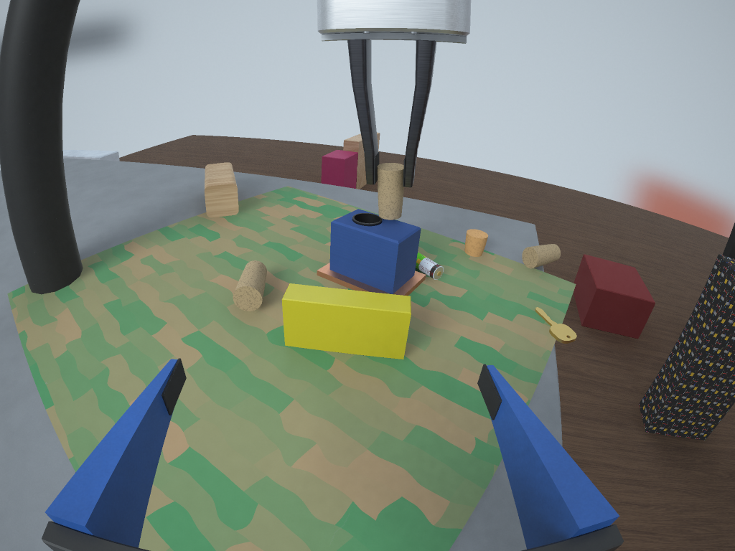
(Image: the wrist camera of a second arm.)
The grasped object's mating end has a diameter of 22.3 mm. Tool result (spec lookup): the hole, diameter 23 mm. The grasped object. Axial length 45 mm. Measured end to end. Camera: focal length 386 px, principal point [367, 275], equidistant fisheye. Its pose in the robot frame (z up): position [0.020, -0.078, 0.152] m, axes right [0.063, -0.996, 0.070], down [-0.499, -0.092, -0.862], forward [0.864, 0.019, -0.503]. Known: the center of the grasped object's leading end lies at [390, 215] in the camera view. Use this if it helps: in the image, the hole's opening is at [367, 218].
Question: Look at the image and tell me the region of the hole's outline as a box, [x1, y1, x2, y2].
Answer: [354, 213, 380, 223]
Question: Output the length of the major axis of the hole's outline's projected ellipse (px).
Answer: 26
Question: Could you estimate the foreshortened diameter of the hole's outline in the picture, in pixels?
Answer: 10
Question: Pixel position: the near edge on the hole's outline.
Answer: [366, 223]
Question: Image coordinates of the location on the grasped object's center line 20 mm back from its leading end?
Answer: [390, 193]
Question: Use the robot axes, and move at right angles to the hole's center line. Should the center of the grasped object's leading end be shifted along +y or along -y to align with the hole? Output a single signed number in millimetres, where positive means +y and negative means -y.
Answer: 19.6
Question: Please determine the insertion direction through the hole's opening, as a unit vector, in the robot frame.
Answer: [0.00, 0.00, -1.00]
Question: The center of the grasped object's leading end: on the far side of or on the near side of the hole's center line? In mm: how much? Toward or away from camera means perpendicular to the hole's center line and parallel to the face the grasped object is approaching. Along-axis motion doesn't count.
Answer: Hard to tell from this view: somewhere between 3.0 mm to the near side and 8.0 mm to the far side. I'd look again from closer, or from another side.
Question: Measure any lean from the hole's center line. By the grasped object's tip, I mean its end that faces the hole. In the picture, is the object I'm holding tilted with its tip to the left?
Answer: No
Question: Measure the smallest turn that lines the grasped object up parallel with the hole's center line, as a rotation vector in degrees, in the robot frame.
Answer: [4, 3, 0]
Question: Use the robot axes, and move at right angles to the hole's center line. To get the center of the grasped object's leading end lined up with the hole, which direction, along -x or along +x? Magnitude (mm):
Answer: Unclear from this view: probably between 15.0 mm -x and 4.0 mm -x. I'd look again from closer, or from another side.
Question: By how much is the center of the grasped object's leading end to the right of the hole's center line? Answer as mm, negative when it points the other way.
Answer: 19.6
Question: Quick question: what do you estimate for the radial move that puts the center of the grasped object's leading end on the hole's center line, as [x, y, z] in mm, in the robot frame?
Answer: [-6.3, 19.6, 0.0]
